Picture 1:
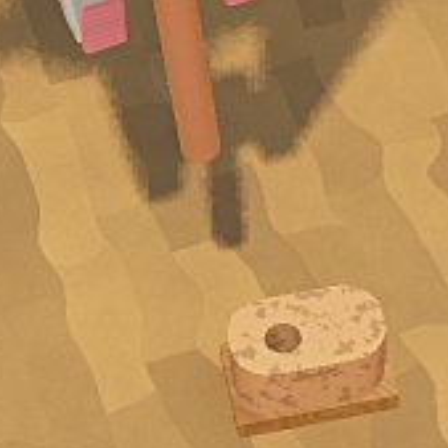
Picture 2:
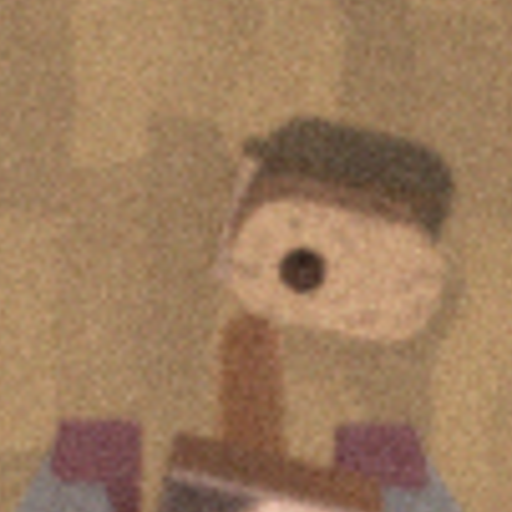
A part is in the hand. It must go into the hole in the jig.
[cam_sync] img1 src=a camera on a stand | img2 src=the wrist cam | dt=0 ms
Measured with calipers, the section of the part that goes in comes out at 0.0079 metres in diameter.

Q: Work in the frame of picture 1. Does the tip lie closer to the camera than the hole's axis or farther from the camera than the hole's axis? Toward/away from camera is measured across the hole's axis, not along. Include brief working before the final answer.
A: Picture 1: tip at (201, 148), hole at (282, 338)
Picture 2: tip at (249, 343), hole at (302, 270)
Let g be the gap along the axis, d the offset away from picture 1's camera, and s the offset to the right in picture 1
s ≈ -14.1 mm
In picture 1 it looks 38.9 mm out along the axis: 0.57 g + 0.82 d + 0.03 s = 38.9
In picture 2 it looks 7.7 mm out along the axis: 0.33 g - 0.79 d + 0.52 s = 7.7
Solving: g = 60.2 mm, d = 6.1 mm
Answer: farther
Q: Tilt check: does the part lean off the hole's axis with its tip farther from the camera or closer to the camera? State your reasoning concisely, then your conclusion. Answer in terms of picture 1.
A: If it were straight, the part would be seen about 41° from end-on
It's seen about 44° from end-on
Its back end leans 44 - 41 = 3° farther from the camera, so its tip points closer to the camera
Answer: closer
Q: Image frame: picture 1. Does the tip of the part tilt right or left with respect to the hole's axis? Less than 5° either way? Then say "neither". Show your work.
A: Tip at (201, 148)
30 mm back along its center line: (181, 37)
If it were straight, that would be at (190, 42)
The difference has a component of 8.1 px left
At about 5.35 px/mm, that's 8.1 / 5.35 = 1.5 mm
Its back end leans asin(1.5 / 30) = 3° that way, so its tip points right
Answer: neither
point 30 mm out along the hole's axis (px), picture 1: (278, 257)
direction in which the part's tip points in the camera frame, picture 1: [0.08, 0.65, 0.75]
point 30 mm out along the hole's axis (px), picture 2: (316, 334)
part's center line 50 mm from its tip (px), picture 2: (251, 508)
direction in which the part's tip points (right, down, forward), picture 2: [0.04, -0.38, 0.93]
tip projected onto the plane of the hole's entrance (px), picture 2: (237, 210)
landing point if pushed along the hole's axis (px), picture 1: (219, 322)
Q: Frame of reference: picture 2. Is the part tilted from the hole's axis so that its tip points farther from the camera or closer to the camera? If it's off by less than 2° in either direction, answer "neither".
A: farther
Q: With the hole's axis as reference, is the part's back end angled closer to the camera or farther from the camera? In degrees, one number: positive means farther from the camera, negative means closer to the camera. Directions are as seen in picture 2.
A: -4
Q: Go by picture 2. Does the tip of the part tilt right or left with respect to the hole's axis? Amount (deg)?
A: right, 1°
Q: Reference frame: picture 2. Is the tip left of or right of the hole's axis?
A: left
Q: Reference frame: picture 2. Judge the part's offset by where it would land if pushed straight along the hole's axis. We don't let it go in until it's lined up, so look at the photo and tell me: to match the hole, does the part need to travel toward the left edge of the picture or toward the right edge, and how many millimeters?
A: Toward the right edge, 9.2 mm
